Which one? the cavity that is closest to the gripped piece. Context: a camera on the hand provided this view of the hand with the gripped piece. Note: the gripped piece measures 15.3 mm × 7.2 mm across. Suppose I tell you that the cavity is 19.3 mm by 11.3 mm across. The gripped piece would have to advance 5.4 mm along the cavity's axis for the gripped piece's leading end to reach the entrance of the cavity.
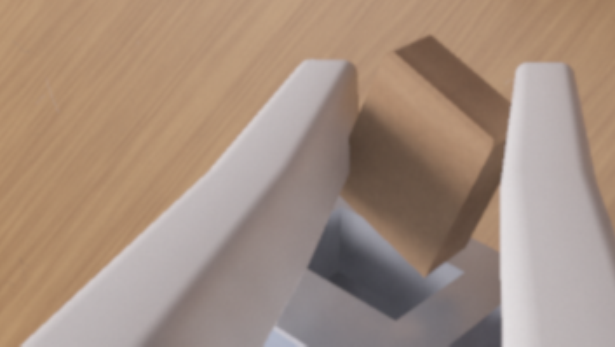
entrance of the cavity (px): (366, 259)
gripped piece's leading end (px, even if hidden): (395, 219)
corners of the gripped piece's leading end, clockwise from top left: (332, 188), (370, 167), (458, 249), (422, 275)
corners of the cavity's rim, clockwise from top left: (269, 246), (341, 206), (464, 272), (395, 321)
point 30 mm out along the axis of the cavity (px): (381, 13)
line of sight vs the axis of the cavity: 55.0°
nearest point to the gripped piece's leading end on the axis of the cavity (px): (369, 217)
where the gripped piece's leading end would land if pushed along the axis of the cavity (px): (392, 260)
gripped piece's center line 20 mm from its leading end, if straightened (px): (406, 55)
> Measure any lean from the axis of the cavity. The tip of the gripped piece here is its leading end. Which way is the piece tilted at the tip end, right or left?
Left
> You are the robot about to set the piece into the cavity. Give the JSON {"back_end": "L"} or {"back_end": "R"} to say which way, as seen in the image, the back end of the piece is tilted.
{"back_end": "R"}
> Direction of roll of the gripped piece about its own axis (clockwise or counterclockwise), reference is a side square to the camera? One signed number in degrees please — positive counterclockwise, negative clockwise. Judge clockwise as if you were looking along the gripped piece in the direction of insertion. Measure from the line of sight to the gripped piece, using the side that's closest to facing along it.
-24.0
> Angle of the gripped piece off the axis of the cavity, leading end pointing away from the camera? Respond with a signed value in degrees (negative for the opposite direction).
13.5
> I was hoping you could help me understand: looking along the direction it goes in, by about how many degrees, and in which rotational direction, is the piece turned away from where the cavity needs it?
2.2° counterclockwise
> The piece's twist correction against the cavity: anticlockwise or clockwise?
The twist correction is clockwise.
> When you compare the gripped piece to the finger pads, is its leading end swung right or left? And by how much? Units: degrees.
left, 23.0°
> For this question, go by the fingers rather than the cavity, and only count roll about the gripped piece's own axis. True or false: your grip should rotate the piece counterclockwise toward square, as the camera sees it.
True
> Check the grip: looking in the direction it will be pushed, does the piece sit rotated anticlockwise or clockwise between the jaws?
It sits rotated clockwise between the jaws.
